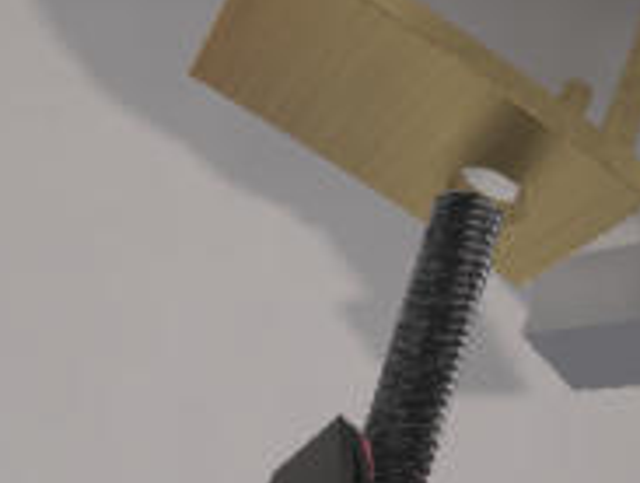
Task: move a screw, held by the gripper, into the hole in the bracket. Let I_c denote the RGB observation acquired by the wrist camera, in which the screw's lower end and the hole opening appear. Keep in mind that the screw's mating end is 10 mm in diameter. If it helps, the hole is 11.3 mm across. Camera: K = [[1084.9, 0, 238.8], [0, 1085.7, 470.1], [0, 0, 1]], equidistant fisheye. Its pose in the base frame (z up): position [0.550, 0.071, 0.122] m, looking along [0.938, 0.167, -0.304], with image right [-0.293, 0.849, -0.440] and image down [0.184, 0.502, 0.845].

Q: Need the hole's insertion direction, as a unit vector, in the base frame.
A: [0.00, 0.00, -1.00]
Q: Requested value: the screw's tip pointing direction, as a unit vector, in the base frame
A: [-0.03, -0.15, -0.99]
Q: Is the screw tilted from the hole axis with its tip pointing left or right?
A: left
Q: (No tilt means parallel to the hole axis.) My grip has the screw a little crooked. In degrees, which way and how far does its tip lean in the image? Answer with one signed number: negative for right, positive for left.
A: 8°
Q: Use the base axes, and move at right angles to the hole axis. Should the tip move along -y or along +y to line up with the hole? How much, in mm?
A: +y, 0.8 mm
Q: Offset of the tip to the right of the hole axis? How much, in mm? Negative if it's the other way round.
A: -1.7
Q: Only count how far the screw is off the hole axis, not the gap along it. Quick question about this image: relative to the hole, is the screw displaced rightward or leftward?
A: It's displaced leftward.
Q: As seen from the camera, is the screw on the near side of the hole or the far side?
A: far
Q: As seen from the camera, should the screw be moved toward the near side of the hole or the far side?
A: near
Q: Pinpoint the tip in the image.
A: (468, 208)
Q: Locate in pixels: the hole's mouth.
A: (487, 197)
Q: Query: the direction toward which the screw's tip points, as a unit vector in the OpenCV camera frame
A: [0.32, -0.92, 0.24]
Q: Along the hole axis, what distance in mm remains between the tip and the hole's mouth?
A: 0.8 mm
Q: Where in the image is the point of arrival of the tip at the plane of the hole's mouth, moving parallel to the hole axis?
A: (470, 203)
